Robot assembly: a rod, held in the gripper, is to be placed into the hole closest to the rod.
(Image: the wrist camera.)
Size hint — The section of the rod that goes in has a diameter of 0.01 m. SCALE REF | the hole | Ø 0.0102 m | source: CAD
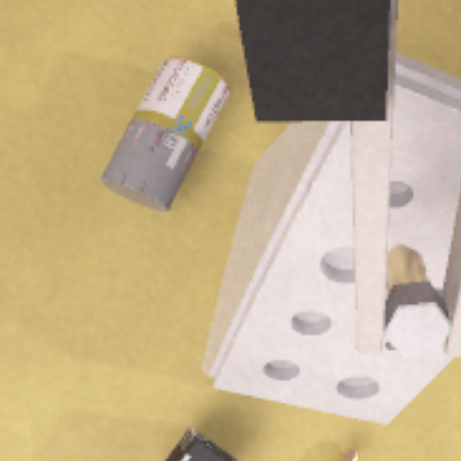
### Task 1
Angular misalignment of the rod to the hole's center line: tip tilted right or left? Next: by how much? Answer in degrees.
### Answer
5° left
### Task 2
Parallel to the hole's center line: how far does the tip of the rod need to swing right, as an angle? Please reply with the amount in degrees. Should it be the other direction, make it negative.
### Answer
+5
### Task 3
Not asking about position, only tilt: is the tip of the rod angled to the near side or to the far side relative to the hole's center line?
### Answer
far side
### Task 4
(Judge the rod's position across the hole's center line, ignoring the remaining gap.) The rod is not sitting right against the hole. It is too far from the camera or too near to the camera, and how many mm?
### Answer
Too near to the camera, by 4.8 mm.
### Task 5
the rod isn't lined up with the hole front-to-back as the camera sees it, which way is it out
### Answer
forward, toward the camera
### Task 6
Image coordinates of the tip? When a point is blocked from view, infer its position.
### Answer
[400, 254]
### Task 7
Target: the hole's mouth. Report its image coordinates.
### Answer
[394, 194]
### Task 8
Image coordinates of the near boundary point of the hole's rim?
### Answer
[393, 180]
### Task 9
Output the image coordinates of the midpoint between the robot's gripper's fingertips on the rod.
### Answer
[412, 324]
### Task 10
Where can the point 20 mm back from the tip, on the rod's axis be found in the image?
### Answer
[410, 296]
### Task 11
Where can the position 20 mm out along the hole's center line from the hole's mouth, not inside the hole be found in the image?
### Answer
[397, 245]
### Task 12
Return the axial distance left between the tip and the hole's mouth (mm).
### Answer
27.9
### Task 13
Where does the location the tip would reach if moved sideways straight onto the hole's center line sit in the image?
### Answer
[398, 267]
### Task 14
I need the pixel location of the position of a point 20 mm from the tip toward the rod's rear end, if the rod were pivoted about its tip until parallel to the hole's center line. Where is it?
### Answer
[404, 318]
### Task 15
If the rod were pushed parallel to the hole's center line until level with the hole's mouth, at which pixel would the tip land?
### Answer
[395, 181]
